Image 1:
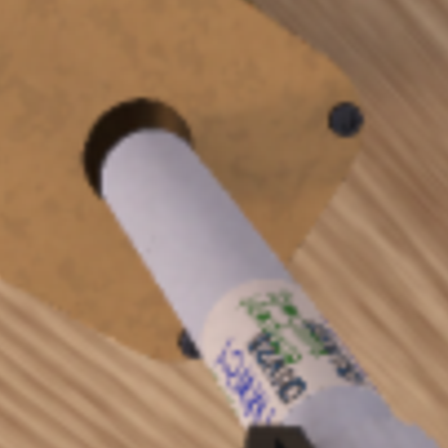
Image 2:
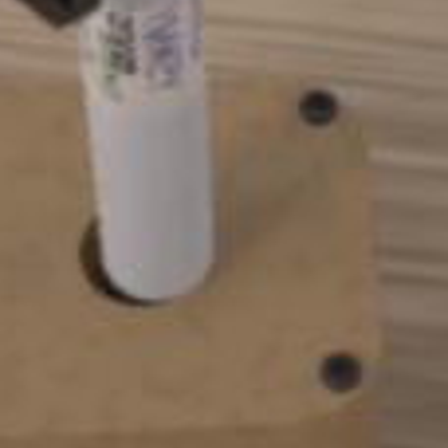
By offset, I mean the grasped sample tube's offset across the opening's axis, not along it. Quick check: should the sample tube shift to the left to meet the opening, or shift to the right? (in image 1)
It should shift to the left.
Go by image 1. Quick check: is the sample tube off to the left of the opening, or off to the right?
It's off to the right.
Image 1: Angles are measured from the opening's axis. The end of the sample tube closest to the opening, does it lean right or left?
It leans right.
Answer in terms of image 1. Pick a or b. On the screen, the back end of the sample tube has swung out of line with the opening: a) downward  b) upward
a
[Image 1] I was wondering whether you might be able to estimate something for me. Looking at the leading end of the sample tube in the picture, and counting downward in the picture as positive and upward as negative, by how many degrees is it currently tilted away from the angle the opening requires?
-3°
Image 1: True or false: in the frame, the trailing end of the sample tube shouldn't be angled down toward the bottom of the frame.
True
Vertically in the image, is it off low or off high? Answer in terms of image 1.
Low
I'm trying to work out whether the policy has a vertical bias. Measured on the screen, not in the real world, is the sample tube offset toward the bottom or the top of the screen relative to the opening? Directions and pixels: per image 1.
Bottom
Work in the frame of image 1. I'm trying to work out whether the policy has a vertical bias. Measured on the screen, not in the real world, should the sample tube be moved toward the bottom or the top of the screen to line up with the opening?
Top
